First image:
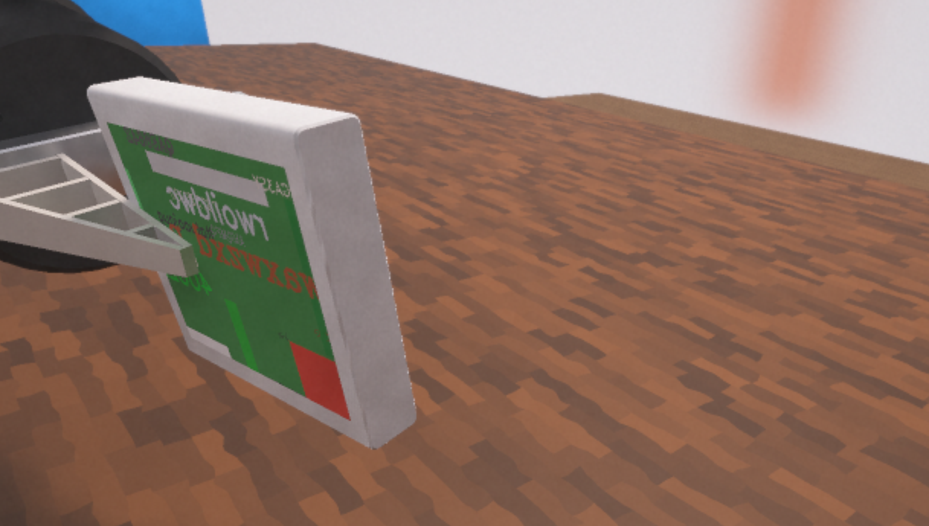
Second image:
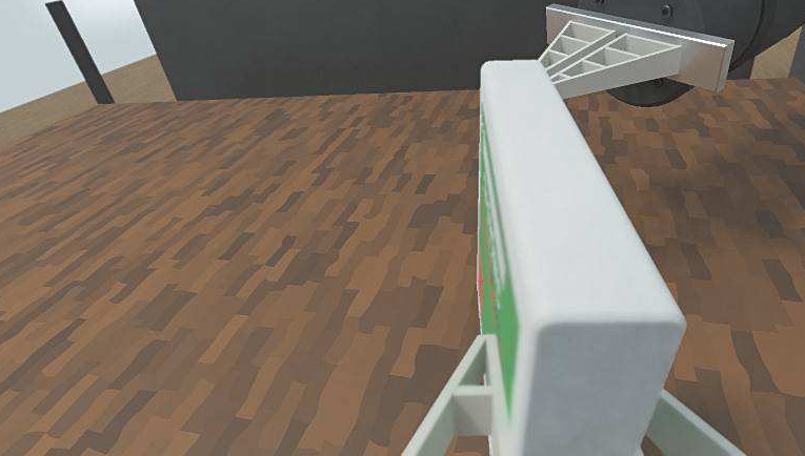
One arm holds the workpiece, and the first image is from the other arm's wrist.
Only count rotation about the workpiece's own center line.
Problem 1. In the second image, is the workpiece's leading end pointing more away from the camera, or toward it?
away
